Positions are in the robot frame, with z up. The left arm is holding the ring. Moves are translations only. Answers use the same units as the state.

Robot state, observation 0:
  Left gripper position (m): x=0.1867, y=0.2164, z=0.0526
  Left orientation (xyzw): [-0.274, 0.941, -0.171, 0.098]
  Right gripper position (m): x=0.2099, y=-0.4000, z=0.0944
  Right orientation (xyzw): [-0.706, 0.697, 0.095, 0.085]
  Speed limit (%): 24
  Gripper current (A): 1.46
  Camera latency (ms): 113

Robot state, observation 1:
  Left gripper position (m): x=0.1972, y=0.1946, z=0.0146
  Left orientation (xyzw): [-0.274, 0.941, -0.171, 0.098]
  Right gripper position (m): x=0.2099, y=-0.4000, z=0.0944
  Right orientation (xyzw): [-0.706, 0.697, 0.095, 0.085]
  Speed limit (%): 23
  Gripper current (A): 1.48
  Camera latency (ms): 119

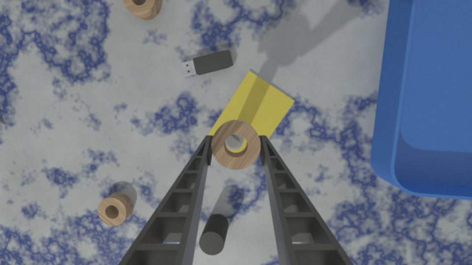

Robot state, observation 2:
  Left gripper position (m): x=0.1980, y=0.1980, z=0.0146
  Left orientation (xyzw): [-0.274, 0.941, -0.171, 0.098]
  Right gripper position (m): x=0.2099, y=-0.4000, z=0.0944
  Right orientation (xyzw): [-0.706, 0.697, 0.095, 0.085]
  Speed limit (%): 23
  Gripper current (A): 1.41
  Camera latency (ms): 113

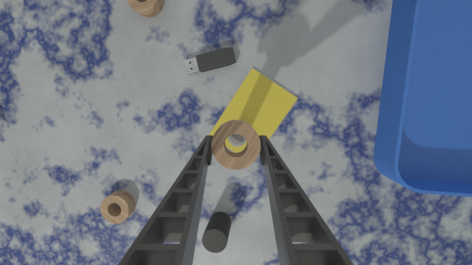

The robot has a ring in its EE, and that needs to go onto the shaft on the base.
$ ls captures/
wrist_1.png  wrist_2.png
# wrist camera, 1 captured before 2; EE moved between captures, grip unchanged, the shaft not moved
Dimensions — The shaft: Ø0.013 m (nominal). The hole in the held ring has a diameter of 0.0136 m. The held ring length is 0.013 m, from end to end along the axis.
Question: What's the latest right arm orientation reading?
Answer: [-0.706, 0.697, 0.095, 0.085]
